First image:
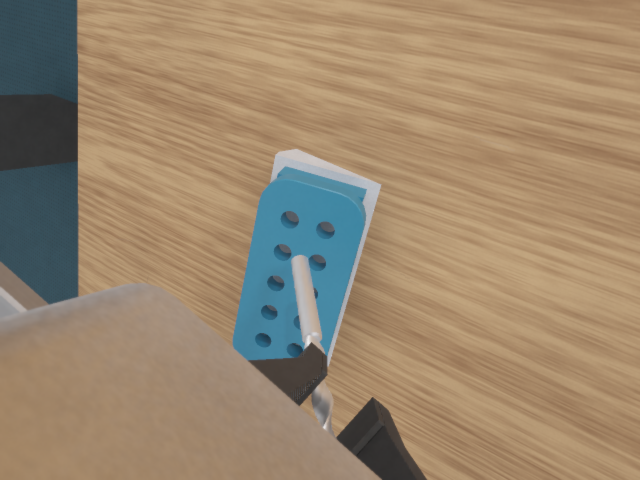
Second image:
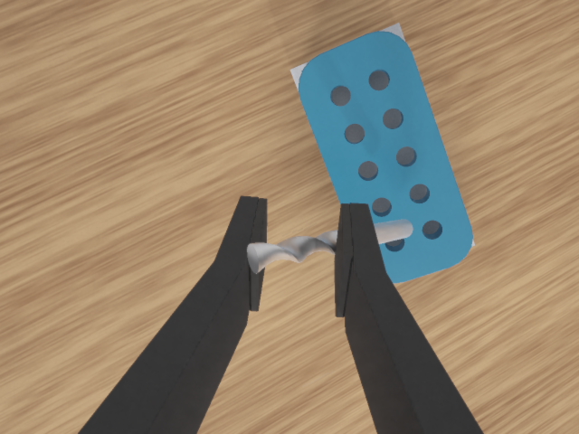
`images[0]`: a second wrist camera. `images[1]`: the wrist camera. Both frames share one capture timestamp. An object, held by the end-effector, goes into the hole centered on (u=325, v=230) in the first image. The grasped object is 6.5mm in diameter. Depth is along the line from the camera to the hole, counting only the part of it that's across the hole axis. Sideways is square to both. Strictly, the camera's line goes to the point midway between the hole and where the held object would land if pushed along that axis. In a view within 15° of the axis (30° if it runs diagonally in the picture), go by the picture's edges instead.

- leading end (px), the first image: (299, 260)
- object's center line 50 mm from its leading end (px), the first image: (318, 377)
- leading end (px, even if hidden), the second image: (404, 228)
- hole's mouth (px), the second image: (394, 242)
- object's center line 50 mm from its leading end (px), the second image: (328, 243)
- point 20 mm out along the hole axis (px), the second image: (398, 258)
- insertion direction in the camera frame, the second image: [0.14, -0.22, 0.97]
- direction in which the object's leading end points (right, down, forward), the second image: [0.59, -0.06, 0.81]
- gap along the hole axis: 15.1 mm
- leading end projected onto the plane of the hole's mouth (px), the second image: (400, 218)
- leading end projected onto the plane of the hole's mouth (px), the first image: (308, 244)
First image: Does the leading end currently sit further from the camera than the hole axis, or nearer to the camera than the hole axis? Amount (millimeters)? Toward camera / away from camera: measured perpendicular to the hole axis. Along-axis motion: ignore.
further, 9.0 mm
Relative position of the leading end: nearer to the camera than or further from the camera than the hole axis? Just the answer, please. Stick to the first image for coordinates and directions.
further
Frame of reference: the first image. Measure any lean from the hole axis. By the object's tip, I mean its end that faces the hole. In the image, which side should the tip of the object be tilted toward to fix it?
Right
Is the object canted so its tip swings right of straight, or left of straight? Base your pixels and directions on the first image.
Left
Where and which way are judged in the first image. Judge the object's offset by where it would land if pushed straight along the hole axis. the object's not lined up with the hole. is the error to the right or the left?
to the left
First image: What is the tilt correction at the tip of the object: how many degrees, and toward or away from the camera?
12° away from the camera
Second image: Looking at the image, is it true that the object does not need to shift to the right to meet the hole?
Yes
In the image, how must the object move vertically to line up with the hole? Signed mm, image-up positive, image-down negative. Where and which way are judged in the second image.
-9.4 mm
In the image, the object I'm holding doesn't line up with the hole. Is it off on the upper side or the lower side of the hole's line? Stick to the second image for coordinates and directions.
upper
